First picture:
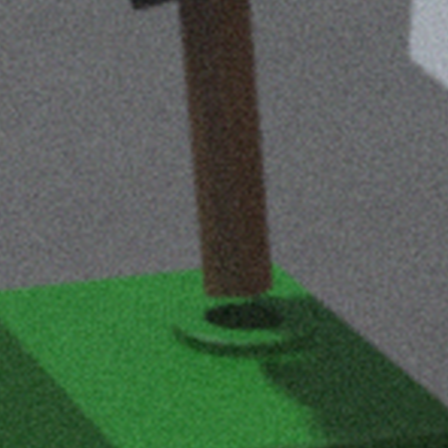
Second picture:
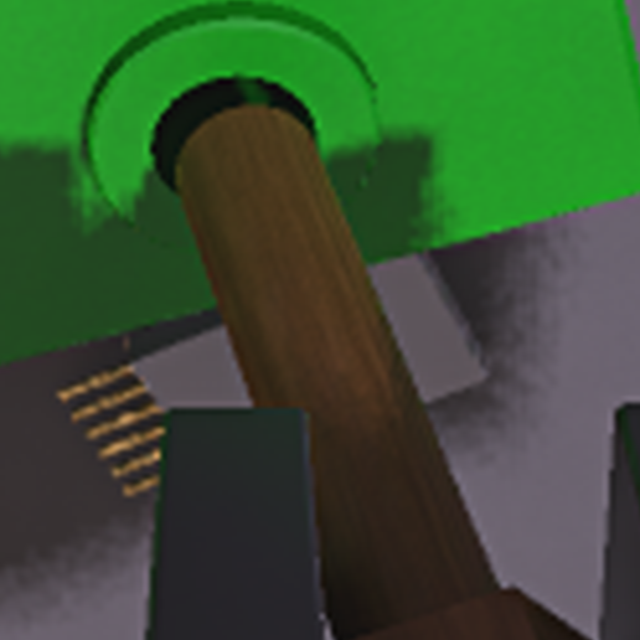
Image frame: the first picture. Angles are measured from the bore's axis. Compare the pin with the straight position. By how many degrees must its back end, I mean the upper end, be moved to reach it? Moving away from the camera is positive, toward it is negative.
-5.7°
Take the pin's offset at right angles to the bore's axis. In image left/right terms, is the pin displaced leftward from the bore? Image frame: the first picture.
Yes
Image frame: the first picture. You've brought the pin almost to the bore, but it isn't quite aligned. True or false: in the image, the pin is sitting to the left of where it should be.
True
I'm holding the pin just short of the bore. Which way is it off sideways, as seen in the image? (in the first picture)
Left.
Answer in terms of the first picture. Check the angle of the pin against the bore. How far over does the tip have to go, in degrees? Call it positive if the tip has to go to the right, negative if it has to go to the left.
-6.9°
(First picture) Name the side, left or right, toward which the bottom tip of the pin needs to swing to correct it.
left
